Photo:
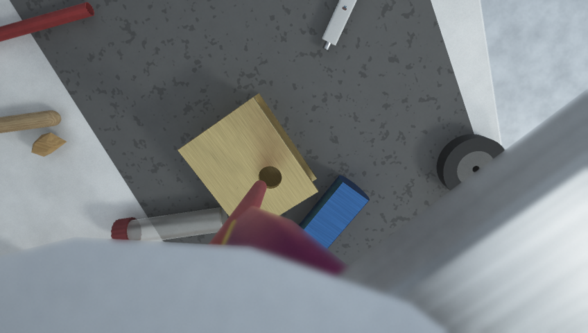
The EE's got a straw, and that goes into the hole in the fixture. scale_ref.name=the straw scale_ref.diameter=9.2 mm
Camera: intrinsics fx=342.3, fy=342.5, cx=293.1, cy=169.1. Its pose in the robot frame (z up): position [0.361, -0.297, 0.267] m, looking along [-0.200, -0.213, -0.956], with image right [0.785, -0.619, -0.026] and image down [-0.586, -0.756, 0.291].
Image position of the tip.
(260,187)
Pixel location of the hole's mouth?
(270,177)
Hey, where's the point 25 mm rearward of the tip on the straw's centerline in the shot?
(257,191)
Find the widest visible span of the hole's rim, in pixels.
24
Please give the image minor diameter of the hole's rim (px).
22
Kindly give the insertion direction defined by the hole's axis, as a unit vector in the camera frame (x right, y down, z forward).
[0.03, -0.29, 0.96]
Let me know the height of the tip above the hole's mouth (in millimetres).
13.4
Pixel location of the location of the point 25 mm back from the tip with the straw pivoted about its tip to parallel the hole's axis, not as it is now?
(255,200)
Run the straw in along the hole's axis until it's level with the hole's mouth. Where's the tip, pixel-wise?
(262,180)
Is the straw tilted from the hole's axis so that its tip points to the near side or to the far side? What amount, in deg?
14 deg to the far side
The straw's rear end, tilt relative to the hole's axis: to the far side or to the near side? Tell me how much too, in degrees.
14 deg to the near side
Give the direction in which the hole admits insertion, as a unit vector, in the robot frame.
[0.00, 0.00, -1.00]
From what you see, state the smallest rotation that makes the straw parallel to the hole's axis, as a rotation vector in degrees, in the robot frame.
[8, -11, 0]
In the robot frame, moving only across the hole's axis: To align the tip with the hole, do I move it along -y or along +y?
-y
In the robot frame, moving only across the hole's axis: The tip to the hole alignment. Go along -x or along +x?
+x
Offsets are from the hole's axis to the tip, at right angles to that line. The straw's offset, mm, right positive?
-4.6 mm
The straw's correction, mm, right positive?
4.6 mm
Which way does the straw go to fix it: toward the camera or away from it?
Toward the camera, 4.0 mm.
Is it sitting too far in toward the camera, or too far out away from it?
Too far out away from it
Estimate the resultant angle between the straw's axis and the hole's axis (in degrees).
14
